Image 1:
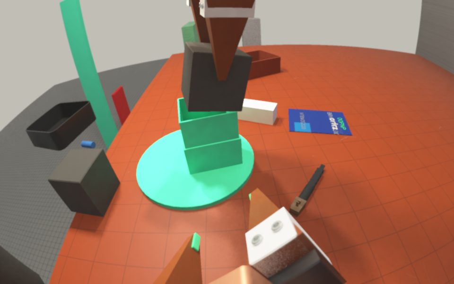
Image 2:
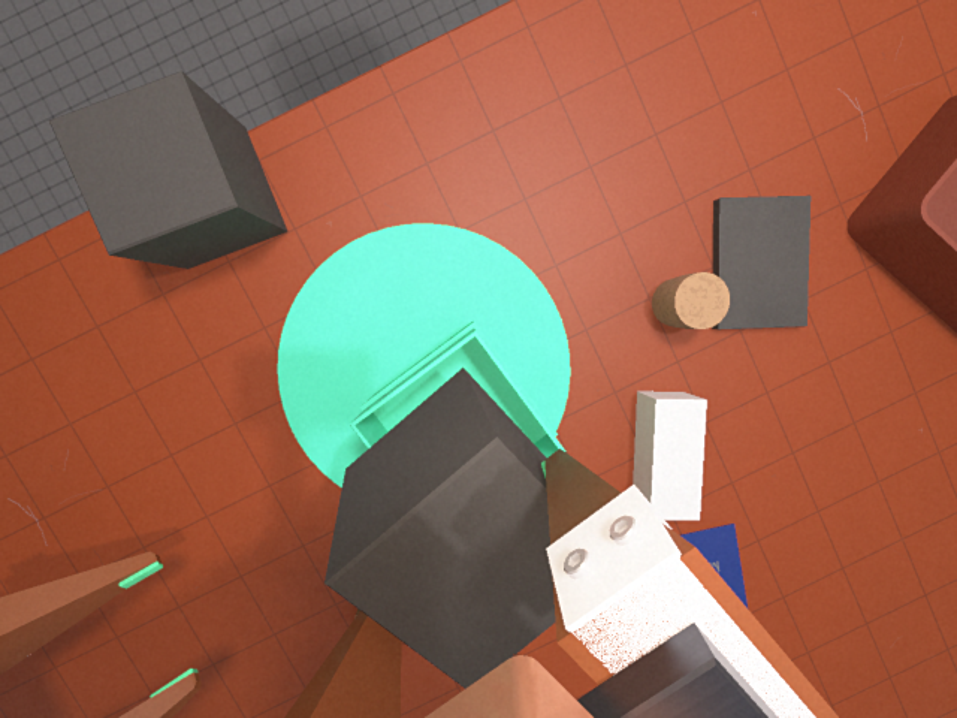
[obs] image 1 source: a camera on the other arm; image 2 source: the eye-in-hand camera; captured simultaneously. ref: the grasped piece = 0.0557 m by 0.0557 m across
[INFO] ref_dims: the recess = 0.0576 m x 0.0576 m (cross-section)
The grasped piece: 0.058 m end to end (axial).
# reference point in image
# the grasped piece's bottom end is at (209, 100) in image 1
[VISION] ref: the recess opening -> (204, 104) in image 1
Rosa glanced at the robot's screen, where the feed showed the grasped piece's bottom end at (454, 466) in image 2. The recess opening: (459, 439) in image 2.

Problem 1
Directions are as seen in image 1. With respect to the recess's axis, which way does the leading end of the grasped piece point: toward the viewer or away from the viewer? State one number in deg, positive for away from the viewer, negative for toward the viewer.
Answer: -0.7

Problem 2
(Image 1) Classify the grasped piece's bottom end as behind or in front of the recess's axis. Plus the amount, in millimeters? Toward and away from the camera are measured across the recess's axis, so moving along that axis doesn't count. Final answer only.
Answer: 6 mm in front

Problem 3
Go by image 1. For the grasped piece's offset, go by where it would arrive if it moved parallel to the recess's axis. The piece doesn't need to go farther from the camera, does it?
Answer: Yes, it does.

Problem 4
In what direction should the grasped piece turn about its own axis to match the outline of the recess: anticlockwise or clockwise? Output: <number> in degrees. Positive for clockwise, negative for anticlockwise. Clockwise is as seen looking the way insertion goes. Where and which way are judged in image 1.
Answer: 4.6

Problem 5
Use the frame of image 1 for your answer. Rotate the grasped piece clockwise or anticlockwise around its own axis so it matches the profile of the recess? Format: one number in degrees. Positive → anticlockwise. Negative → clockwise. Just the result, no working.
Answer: -4.6

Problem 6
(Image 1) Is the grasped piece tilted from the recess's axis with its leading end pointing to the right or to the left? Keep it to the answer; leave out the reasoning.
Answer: Left

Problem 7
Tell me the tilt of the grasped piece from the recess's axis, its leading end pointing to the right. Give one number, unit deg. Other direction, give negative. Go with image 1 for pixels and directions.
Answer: -13.7

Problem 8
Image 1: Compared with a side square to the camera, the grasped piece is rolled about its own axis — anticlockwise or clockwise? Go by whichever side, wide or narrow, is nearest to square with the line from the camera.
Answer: Anticlockwise

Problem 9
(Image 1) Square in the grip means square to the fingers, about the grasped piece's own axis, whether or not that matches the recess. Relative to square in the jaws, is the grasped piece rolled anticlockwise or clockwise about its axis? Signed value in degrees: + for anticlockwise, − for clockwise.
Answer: -0.5

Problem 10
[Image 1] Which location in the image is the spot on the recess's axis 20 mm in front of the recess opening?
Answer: (202, 88)

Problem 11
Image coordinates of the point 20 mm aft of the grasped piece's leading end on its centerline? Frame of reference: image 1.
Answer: (211, 83)

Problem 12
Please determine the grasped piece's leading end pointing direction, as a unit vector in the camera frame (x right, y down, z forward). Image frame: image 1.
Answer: [-0.15, 0.82, 0.55]

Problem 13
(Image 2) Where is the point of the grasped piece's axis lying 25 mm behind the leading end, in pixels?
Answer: (464, 504)

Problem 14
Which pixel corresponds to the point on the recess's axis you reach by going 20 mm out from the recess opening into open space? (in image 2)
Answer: (459, 454)

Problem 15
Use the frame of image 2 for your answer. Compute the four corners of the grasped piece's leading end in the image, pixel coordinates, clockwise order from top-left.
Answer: (349, 467), (462, 369), (551, 465), (447, 552)

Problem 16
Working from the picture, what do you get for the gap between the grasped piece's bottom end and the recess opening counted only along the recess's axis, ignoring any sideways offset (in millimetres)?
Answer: 7

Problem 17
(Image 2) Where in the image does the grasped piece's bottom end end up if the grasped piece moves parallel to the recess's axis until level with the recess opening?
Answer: (454, 460)

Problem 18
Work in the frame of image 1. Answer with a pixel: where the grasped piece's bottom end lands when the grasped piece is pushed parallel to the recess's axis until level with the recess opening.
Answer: (210, 106)

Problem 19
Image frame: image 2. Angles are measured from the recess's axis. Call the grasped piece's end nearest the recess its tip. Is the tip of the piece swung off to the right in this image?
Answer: No.

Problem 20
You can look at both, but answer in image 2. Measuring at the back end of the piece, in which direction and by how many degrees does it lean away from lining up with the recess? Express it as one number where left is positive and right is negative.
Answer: -8.1°
